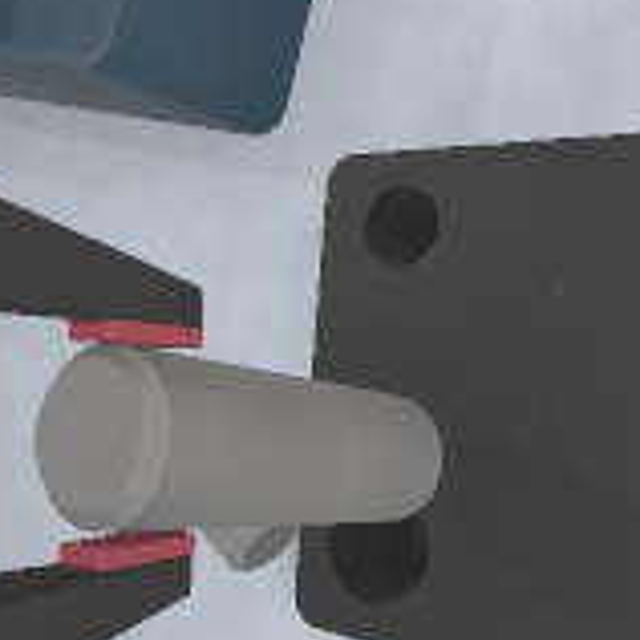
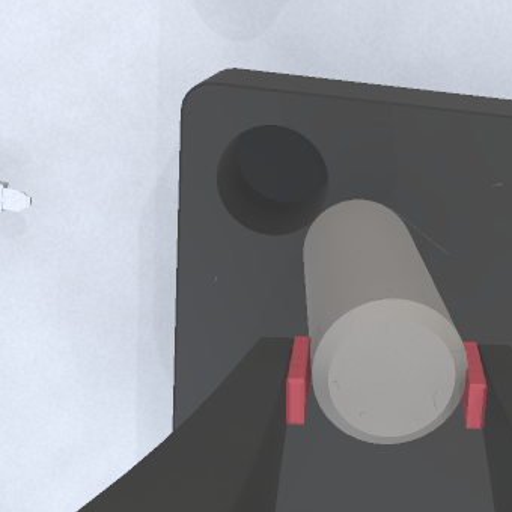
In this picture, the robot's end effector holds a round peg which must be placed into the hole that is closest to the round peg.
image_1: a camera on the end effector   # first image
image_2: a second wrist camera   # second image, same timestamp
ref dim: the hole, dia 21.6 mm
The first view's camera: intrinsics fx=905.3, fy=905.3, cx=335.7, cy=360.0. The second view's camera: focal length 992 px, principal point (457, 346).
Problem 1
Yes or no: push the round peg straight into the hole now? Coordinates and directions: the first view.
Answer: No. Tilt the round peg's back end 5 degrees toward the bottom of the picture, pivoting on its tip. Move the round peg 0.0140 m toward the bottom of the picture and 0.0137 m away from the viewer. Then push it straight in.

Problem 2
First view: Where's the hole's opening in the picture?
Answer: (375, 545)

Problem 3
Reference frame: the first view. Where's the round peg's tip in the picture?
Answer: (392, 457)

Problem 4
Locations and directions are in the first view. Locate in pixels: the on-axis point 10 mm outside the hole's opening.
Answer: (345, 552)

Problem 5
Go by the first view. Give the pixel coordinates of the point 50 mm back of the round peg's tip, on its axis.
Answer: (179, 441)

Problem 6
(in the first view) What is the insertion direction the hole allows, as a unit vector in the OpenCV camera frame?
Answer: [0.56, 0.04, 0.83]

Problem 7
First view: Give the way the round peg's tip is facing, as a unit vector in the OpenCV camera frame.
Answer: [0.55, 0.13, 0.83]

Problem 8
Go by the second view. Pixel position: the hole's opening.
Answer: (272, 181)

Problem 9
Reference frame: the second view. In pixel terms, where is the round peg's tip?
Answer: (357, 250)

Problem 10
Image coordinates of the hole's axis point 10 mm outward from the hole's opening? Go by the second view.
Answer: (267, 191)

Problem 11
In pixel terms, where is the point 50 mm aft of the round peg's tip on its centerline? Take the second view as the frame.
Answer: (382, 341)

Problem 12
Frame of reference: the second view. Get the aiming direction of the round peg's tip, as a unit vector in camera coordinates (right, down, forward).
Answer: [-0.16, -0.35, 0.92]

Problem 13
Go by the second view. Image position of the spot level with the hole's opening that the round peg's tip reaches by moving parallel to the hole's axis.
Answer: (358, 235)

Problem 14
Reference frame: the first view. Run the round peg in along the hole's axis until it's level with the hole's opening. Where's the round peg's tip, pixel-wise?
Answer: (427, 454)
